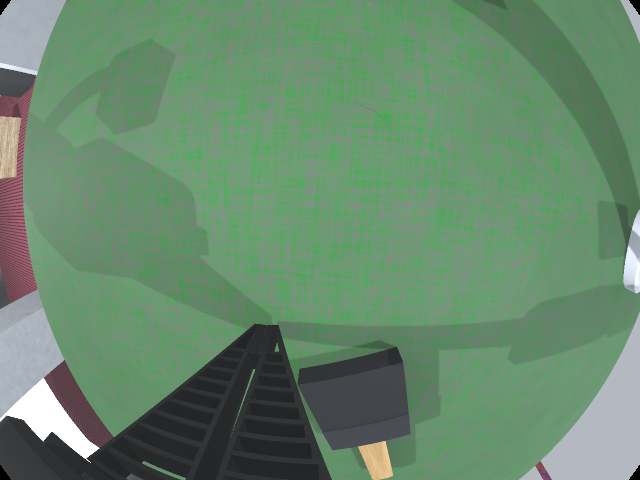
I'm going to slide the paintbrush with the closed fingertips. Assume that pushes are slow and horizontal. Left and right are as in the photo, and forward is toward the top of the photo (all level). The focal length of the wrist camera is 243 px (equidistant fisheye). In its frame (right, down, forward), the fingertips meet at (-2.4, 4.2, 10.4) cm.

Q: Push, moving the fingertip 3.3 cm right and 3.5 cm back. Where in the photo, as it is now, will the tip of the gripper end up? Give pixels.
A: (337, 386)

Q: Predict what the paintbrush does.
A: It slides along with almost no turn.

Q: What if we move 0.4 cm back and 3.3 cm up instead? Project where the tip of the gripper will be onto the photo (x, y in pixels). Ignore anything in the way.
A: (251, 390)

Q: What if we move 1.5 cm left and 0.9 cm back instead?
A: (239, 345)

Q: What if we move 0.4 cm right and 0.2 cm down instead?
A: (276, 330)

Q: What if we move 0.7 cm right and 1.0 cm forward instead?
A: (282, 316)
